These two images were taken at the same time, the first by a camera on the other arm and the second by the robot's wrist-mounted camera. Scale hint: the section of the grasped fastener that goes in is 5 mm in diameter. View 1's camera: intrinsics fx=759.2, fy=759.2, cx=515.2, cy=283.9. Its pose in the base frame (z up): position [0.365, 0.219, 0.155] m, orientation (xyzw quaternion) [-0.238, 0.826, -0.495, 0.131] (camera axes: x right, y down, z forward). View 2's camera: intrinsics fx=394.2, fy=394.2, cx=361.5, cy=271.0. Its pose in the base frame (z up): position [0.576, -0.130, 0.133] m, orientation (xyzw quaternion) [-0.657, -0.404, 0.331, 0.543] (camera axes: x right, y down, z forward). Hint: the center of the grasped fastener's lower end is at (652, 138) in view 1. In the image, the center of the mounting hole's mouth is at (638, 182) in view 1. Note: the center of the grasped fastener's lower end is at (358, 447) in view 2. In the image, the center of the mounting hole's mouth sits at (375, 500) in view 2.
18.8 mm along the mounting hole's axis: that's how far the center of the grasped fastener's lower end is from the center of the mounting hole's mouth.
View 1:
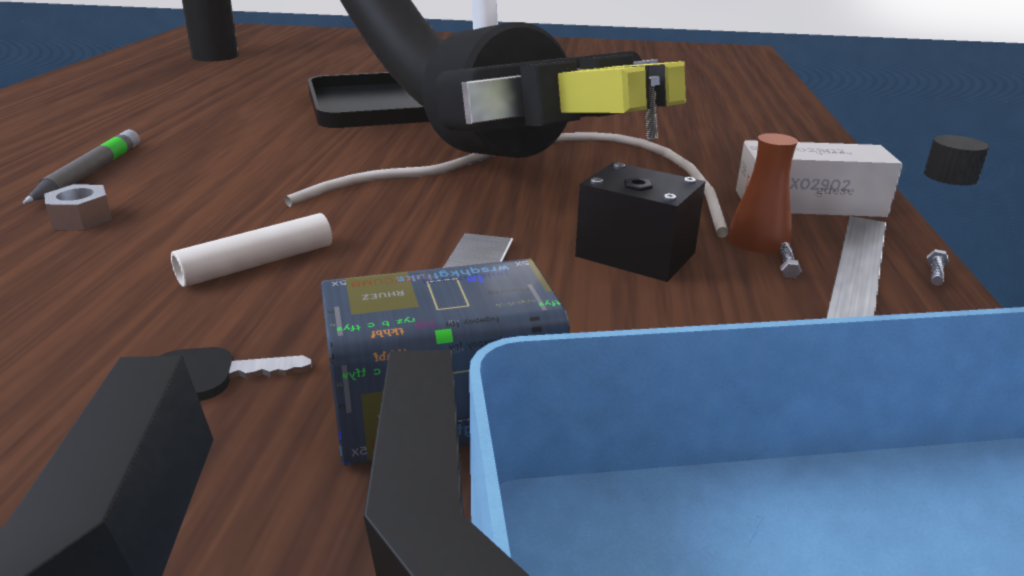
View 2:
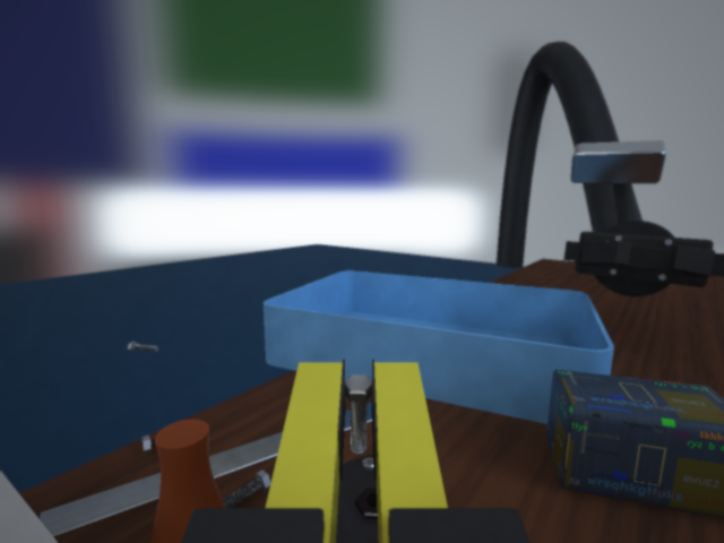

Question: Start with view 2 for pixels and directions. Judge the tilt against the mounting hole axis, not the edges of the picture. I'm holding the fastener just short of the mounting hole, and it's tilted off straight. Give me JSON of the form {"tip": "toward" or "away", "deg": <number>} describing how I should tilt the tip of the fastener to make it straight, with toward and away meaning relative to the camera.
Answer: {"tip": "toward", "deg": 14}

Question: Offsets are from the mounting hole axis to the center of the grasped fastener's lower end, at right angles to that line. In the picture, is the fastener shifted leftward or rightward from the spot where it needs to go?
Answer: It's shifted leftward.

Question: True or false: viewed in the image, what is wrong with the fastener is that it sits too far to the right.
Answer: False
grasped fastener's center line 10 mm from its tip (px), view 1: (651, 114)
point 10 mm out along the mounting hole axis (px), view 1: (640, 160)
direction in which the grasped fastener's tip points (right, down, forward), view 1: [0.10, 0.95, 0.28]
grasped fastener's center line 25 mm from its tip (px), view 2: (358, 383)
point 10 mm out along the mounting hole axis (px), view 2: (375, 472)
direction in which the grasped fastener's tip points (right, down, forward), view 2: [0.00, 0.91, 0.42]
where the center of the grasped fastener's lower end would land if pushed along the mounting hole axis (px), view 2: (358, 500)
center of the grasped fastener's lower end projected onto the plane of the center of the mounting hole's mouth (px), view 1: (647, 179)

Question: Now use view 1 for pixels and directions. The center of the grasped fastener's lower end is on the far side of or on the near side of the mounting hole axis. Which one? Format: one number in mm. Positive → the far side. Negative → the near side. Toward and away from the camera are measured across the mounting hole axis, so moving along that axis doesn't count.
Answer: 3.8

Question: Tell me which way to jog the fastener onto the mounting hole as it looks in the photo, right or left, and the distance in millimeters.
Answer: Left, 3.9 millimeters

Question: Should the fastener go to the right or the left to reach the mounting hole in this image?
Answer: The left
